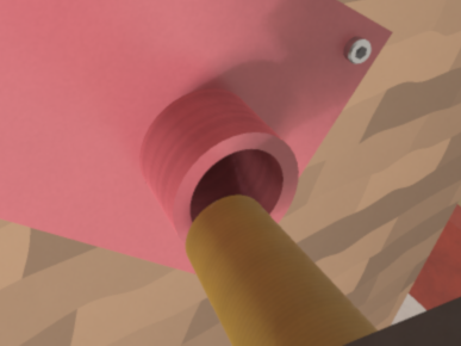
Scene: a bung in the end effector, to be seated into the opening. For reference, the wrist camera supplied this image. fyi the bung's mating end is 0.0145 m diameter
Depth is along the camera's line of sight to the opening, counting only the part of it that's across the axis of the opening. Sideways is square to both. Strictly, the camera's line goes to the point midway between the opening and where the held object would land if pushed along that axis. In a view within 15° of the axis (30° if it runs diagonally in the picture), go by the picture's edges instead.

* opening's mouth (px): (237, 195)
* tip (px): (225, 233)
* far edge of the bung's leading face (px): (244, 257)
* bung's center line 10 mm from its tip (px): (274, 303)
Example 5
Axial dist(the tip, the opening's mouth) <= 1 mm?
no
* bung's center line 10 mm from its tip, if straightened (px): (274, 303)
